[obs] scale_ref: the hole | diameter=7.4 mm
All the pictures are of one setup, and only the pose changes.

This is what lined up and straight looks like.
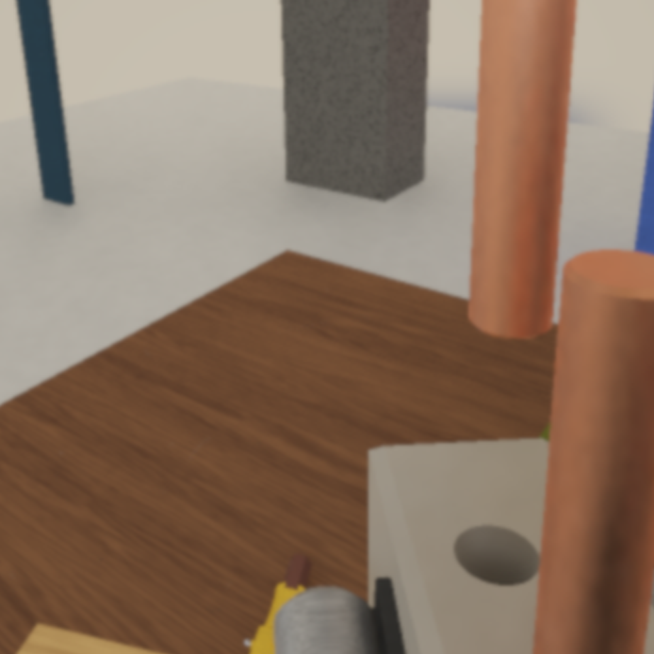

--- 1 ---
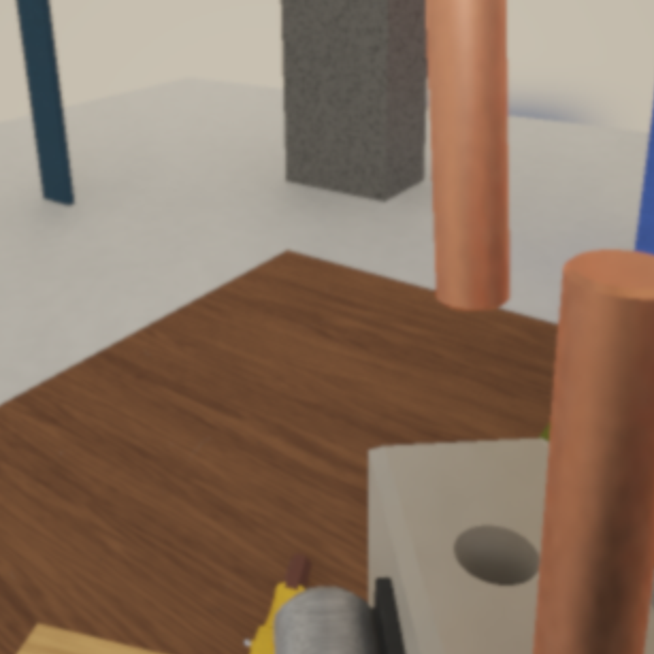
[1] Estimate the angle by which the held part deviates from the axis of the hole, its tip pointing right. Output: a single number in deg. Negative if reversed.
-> 4

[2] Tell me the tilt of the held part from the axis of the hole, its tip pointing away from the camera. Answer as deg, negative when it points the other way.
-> -3
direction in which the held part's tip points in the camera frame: [0.08, 0.97, 0.22]

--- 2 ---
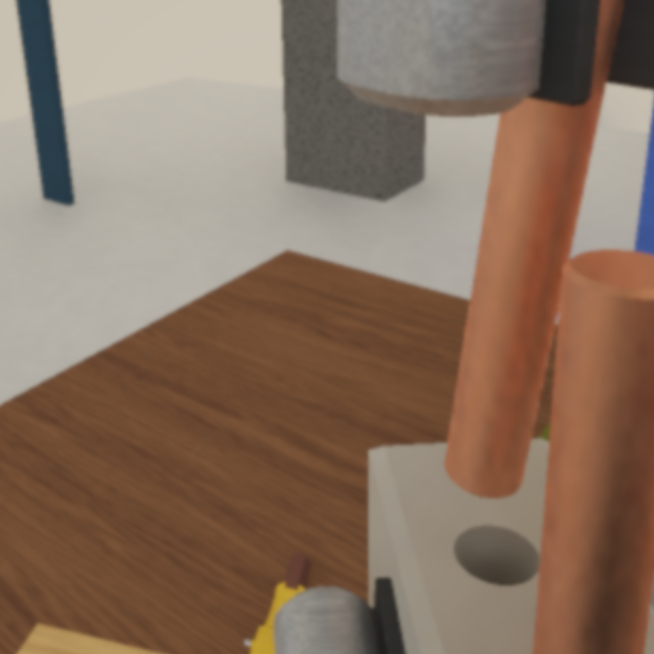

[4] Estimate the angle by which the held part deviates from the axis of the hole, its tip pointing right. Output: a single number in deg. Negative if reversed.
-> -6

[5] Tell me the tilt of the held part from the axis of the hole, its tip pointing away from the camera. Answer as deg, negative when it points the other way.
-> 5
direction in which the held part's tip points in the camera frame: [-0.03, 0.92, 0.39]

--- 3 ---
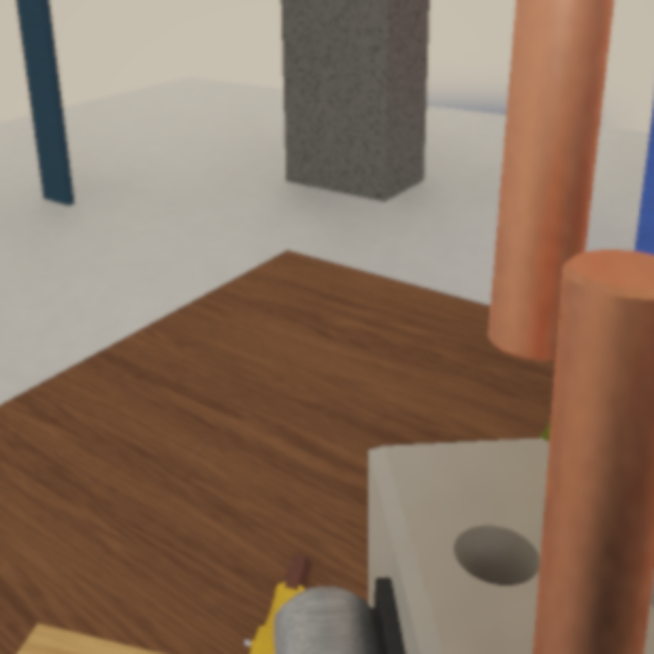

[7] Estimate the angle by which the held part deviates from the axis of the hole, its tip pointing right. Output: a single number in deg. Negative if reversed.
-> -2

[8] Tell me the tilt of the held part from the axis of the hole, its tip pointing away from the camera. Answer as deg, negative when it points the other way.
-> -2
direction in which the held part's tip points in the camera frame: [0.00, 0.96, 0.27]

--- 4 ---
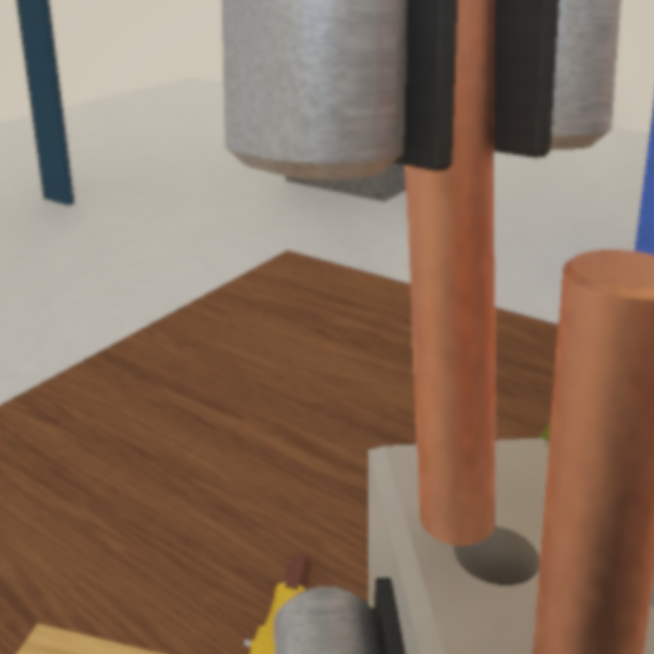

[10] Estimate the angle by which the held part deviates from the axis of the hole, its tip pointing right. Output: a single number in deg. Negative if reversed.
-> 3

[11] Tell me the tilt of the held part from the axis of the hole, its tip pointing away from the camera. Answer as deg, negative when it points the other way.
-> 3
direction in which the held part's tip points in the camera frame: [0.10, 0.94, 0.32]
